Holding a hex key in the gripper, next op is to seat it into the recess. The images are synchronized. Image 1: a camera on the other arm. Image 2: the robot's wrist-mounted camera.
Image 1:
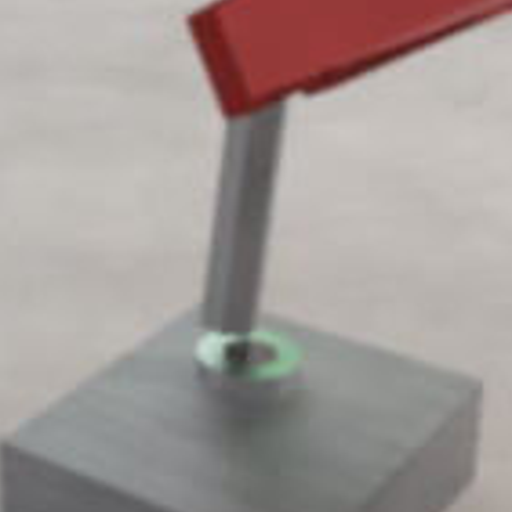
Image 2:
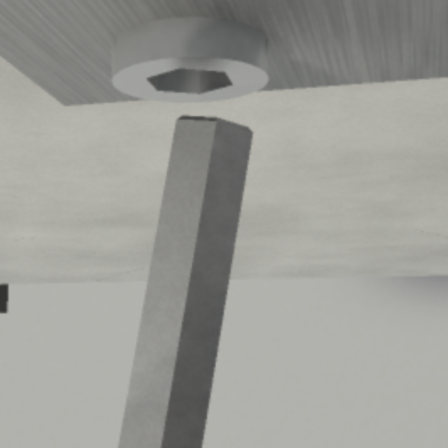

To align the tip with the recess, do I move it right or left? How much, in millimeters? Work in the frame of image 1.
right, 3.0 mm

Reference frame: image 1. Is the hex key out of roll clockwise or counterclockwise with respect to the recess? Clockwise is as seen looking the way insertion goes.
clockwise

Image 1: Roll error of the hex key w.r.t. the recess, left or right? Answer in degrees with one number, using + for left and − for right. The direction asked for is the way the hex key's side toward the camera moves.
15

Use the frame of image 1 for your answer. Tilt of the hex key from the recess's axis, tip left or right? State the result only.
left

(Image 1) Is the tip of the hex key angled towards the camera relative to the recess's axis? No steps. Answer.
yes

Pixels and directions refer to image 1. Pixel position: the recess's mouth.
(250,352)

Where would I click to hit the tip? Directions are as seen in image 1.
(228,328)

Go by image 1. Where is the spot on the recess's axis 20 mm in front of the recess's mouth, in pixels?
(255,218)

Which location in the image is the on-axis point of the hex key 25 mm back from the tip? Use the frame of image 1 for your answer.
(252,150)

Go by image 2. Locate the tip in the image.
(214,125)

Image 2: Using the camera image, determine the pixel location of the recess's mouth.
(190,81)

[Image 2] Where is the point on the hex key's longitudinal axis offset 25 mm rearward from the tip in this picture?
(166,402)

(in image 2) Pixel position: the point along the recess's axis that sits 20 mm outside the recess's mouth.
(193,305)

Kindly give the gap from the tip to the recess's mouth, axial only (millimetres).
3.5 mm

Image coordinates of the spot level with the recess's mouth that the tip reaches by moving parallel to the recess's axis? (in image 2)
(213,87)

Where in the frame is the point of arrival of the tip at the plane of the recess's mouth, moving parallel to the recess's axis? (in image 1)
(227,351)

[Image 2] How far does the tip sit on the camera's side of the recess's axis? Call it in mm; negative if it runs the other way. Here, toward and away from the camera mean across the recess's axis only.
-2.1

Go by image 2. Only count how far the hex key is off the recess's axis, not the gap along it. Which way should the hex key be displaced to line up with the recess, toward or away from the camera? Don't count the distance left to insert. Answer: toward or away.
toward

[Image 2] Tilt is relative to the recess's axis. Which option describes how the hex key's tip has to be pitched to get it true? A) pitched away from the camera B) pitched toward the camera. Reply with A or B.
A
